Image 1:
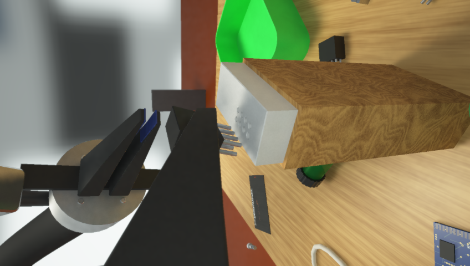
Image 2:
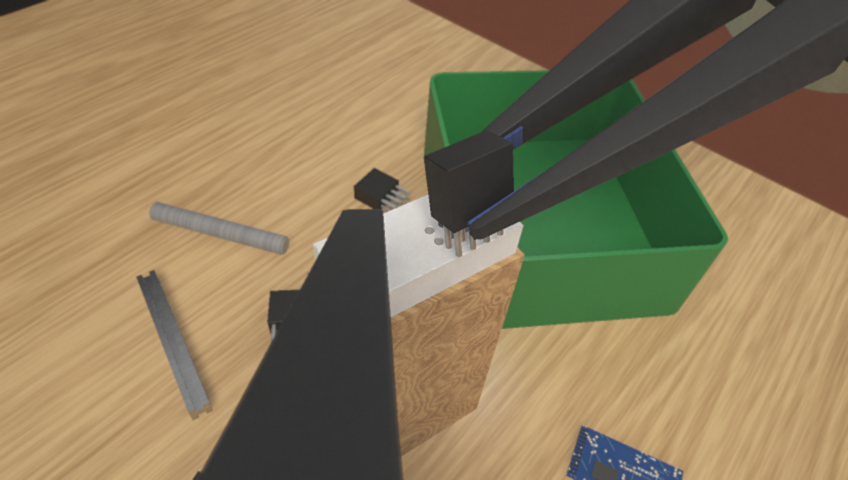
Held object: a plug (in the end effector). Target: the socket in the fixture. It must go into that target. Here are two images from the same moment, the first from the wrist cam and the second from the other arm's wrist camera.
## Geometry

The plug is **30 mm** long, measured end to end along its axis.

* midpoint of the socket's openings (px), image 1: (242, 122)
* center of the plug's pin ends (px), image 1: (233, 140)
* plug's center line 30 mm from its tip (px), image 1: (172, 128)
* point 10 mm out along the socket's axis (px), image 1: (222, 123)
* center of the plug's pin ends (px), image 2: (474, 240)
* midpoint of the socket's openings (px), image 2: (454, 225)
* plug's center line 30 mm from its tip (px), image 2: (468, 150)
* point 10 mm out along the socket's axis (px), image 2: (457, 203)
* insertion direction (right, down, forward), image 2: [-0.06, 0.65, 0.76]
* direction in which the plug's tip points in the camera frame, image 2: [0.11, 0.80, 0.59]
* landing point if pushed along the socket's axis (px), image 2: (473, 246)
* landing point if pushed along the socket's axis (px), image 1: (239, 140)
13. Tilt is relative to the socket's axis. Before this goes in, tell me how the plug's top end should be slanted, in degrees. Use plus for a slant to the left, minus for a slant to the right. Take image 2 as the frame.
-12°
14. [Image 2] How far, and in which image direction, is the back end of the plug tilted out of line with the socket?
12° to the left
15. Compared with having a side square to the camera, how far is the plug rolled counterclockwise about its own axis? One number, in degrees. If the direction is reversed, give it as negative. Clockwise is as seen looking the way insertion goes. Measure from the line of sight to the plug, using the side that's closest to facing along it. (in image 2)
35
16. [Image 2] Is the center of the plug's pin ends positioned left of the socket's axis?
no
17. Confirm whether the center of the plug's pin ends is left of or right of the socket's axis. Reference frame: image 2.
right
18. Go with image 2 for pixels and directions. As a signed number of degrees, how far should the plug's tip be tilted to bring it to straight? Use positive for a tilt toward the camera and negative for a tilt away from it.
-11°
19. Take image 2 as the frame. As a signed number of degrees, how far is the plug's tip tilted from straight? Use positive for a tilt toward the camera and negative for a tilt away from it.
+11°
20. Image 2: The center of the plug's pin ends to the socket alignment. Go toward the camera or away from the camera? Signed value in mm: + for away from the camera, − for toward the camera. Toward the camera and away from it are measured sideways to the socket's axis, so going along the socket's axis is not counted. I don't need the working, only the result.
7.1
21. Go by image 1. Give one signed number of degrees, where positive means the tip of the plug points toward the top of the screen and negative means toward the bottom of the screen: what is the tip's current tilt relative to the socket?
-14
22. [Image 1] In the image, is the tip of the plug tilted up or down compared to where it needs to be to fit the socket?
down
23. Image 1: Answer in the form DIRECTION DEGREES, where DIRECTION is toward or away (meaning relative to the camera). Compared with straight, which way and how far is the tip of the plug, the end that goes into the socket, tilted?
away 8
